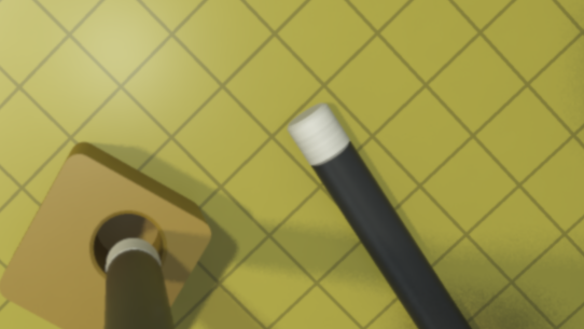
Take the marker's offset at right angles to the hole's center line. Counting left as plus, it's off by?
-1.1 mm
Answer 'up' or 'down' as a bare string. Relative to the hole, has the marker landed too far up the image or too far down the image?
down
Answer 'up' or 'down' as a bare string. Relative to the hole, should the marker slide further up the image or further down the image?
up
